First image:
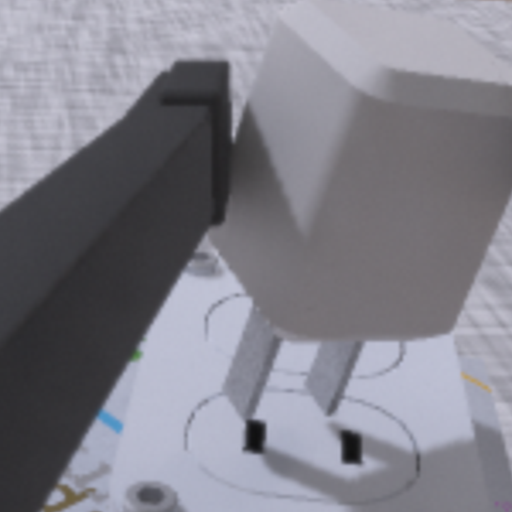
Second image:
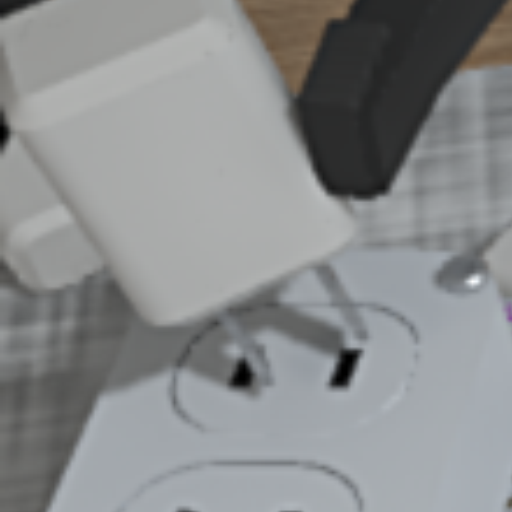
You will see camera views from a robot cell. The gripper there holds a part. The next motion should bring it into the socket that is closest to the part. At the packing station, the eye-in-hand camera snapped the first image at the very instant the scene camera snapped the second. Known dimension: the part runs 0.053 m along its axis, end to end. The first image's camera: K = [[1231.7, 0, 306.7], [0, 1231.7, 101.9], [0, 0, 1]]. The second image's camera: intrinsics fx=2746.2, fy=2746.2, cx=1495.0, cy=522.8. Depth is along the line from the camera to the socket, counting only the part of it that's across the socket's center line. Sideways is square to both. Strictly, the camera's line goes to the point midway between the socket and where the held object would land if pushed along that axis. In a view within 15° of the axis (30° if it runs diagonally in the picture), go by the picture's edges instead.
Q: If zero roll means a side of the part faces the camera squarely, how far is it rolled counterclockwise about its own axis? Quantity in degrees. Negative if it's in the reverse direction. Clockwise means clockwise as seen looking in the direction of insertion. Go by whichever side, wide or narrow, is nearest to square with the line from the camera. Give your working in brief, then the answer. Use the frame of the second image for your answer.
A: Across its tip, its midline runs from (260, 376) to (365, 327)
Square to the camera, that would run from (262, 378) to (364, 324)
So it's rolled about 6° clockwise
=> -6
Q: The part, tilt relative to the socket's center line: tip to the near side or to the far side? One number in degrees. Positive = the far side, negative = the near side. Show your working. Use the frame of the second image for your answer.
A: If it were straight, the part would be seen about 49° from end-on
It's seen about 57° from end-on
Its tail end leans 57 - 49 = 8° to the far side, so its tip points to the near side
=> -8
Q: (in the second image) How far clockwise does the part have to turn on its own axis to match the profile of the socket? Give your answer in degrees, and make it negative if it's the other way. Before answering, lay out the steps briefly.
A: Across its tip, its midline runs from (260, 376) to (365, 327)
Matched to the socket, that would run from (262, 358) to (365, 344)
So it's rolled about 29° counterclockwise
=> 29
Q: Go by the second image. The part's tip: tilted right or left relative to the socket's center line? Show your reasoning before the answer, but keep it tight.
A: Tip at (313, 351)
50 mm back along its center line: (112, 39)
If it were straight, that would be at (189, 45)
The difference has a component of 70.0 px left
At about 9.28 px/mm, that's 70.0 / 9.28 = 7.5 mm
Its tail end leans asin(7.5 / 50) = 9° that way, so its tip points right
=> Right
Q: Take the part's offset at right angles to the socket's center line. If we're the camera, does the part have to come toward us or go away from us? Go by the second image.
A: away from us
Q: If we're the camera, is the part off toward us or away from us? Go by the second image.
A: toward us
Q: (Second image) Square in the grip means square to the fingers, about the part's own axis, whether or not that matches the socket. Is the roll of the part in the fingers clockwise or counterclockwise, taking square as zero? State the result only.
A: Counterclockwise
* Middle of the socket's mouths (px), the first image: (303, 441)
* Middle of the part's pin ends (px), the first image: (278, 404)
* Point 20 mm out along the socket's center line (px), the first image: (323, 305)
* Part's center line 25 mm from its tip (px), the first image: (340, 242)
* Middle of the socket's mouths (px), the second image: (296, 367)
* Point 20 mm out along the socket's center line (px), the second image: (249, 255)
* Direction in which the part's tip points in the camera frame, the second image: [0.16, 0.68, 0.71]
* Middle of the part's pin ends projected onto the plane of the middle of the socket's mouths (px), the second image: (323, 375)
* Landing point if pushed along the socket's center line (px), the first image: (274, 432)
